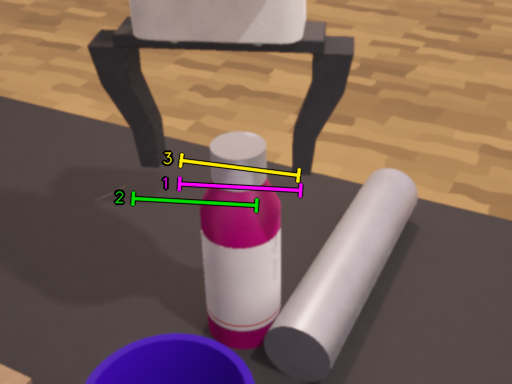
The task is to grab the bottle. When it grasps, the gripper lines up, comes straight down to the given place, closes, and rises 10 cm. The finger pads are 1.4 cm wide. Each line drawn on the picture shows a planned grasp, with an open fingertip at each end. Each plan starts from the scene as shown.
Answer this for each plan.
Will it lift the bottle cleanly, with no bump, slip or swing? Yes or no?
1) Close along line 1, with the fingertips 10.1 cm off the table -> Yes
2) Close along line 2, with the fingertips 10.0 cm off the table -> No
